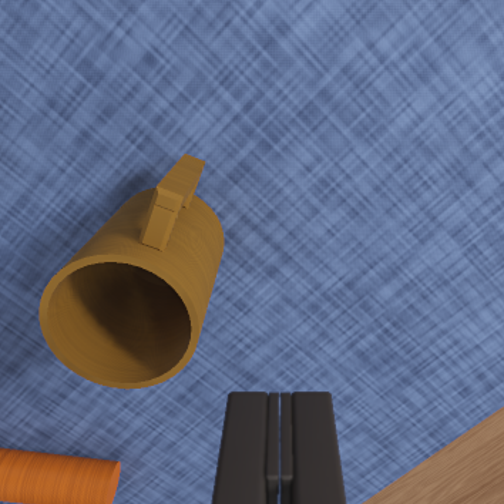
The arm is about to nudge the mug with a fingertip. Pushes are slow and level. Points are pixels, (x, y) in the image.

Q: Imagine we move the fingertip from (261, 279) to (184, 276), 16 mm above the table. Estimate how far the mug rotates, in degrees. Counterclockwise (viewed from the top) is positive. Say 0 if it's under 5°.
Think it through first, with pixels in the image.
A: In the image, it goes mostly left.
The center of mass is at (155, 260). Projected to the push's height, it's at (166, 240).
The push's line passes below the center of mass.
Pushing left, below the center of mass, turns it clockwise.
Answer: -33
